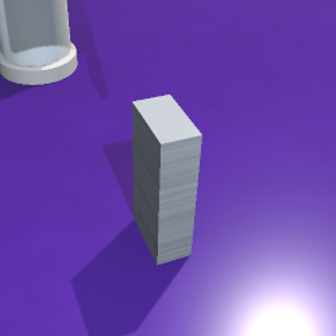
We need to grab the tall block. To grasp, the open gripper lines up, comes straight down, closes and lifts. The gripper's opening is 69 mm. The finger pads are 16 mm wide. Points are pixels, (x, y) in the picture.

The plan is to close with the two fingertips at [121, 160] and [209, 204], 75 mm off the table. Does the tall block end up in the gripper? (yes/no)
no
